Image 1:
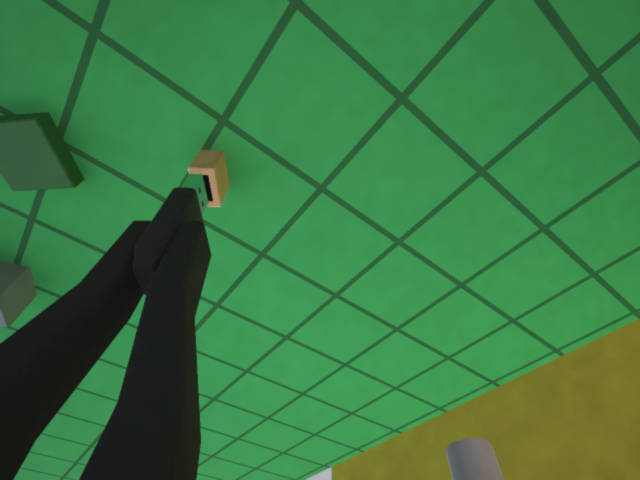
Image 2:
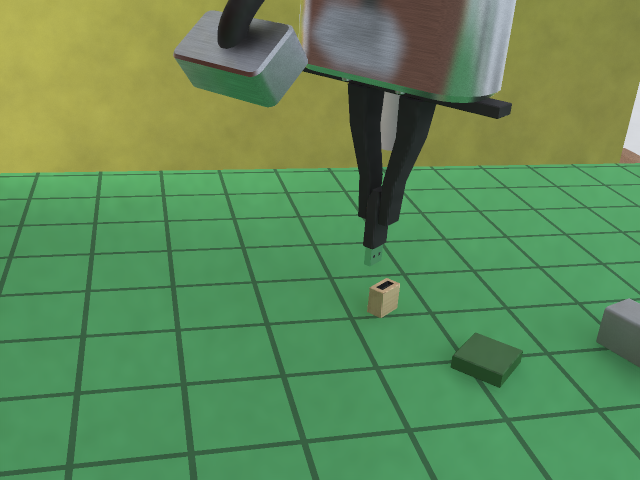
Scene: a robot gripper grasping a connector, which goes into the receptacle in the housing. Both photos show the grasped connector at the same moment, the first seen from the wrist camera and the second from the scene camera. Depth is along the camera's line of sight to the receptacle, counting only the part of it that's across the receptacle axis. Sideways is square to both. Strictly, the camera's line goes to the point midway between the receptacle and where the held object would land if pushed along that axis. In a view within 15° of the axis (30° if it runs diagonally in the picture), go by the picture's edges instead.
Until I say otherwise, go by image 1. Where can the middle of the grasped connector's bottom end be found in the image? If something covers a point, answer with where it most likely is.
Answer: [199, 188]

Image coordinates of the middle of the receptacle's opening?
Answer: [204, 188]

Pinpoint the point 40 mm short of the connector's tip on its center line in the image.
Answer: [157, 264]

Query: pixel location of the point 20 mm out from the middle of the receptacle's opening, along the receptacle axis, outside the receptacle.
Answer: [190, 215]

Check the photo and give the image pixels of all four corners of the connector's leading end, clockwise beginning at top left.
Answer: [189, 173], [202, 173], [208, 203], [196, 203]

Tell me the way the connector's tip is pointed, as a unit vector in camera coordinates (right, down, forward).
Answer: [0.00, -0.61, 0.79]

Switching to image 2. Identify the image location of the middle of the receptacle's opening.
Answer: [385, 285]

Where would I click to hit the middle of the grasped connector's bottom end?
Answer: [372, 262]

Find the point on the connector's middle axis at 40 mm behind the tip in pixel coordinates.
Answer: [379, 199]

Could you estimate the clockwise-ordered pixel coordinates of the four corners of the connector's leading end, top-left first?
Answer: [363, 264], [375, 258], [381, 260], [369, 266]

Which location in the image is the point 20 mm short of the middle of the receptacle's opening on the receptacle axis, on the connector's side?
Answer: [388, 255]

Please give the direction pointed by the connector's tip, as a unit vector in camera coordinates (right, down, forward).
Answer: [-0.07, 0.90, 0.42]

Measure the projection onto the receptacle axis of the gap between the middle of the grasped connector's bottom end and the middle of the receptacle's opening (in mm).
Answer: 17.4 mm

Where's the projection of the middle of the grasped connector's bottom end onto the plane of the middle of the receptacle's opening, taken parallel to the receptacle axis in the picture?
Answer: [369, 288]

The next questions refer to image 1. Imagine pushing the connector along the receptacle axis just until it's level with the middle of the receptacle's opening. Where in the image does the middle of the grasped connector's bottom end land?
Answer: [211, 166]

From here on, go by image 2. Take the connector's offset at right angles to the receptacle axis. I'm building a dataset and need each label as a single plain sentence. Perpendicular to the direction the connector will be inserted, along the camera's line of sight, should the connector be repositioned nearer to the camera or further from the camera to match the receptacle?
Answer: It should be repositioned further from the camera.

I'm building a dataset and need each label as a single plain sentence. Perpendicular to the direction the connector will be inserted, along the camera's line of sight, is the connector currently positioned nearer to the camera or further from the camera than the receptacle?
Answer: It is positioned nearer to the camera.

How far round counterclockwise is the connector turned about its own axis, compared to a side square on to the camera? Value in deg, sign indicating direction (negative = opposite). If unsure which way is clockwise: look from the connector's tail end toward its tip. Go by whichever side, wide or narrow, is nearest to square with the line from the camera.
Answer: -33
